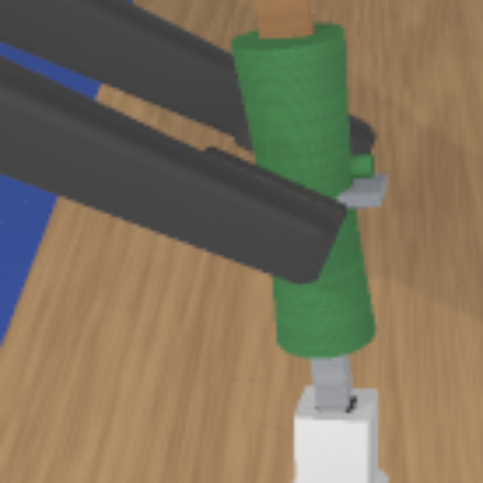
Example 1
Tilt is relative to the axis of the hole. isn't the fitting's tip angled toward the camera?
no

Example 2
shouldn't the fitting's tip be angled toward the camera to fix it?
yes

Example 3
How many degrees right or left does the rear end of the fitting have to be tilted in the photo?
5.7° right.

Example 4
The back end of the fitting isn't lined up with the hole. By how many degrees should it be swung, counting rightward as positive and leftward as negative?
+5.7°
